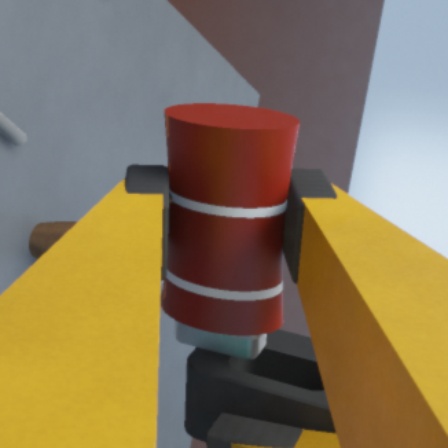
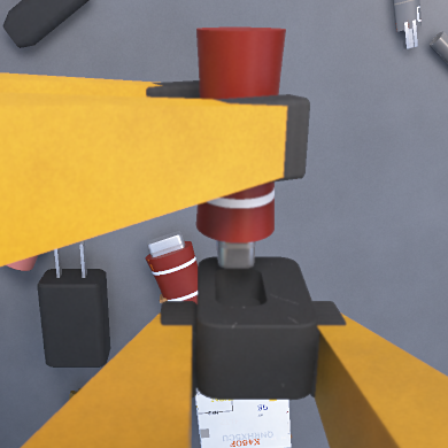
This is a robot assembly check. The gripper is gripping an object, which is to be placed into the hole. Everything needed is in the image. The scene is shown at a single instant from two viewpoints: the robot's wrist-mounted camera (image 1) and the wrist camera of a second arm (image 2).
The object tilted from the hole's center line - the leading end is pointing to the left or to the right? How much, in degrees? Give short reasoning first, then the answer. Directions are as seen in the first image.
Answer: Leading end at (219, 342)
30 mm back along its center line: (226, 201)
If it were straight, that would be at (226, 201)
The difference has a component of 0.6 px to the left
At about 5.41 px/mm, that's 0.6 / 5.41 = 0.1 mm
Its tail end leans asin(0.1 / 30) = 0° that way
Answer: 0 degrees
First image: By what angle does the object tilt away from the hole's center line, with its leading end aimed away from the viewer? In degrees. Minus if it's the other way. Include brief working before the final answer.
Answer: Leading end at (219, 342)
30 mm back along its center line: (226, 201)
If it were straight, that would be at (226, 201)
The difference has a component of 0.3 px away from the viewer
At about 1.87 px/mm, that's 0.3 / 1.87 = 0.2 mm
Its tail end leans asin(0.2 / 30) = 0° that way
Answer: 0
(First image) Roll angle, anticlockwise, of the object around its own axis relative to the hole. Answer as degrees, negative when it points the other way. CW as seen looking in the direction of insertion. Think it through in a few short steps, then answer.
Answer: Across its leading end, its midline runs from (180, 332) to (259, 352)
Matched to the hole, that would run from (180, 332) to (259, 353)
So it's rolled about 1° anticlockwise
Answer: 1
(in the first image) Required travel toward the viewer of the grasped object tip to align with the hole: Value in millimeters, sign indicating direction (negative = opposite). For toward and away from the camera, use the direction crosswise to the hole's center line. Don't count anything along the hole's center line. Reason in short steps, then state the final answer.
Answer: The first image: leading end at (219, 342), hole at (282, 367)
The second image: leading end at (234, 254), hole at (239, 286)
Let g be the gap along the axis, d the offset away from the first image's camera, and s the offset to the right in the first image
s ≈ -12.6 mm
In the first image it looks 3.4 mm out along the axis: 0.85 g + 0.53 d + 0.03 s = 3.4
In the second image it looks -1.4 mm across the axis (right is positive): 0.93 d + 0.38 s = -1.4
Solving: g = 2.2 mm, d = 3.6 mm
Answer: 3.6
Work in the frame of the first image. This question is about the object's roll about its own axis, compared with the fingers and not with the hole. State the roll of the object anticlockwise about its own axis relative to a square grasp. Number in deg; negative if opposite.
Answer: -25
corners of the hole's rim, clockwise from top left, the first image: (242, 342), (340, 368), (325, 394), (223, 366)
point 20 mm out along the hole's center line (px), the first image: (290, 274)
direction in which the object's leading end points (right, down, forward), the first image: [-0.02, 0.93, 0.36]
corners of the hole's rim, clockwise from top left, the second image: (214, 268), (260, 268), (268, 306), (215, 306)
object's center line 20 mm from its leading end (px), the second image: (236, 165)
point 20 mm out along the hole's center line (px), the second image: (242, 191)
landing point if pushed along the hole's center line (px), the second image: (233, 263)
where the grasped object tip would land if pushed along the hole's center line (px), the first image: (218, 351)
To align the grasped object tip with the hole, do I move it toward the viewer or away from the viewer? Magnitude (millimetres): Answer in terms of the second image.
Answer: 13.0 mm toward
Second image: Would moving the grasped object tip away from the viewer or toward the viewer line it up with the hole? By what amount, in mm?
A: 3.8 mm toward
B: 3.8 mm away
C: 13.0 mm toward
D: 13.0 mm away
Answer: C
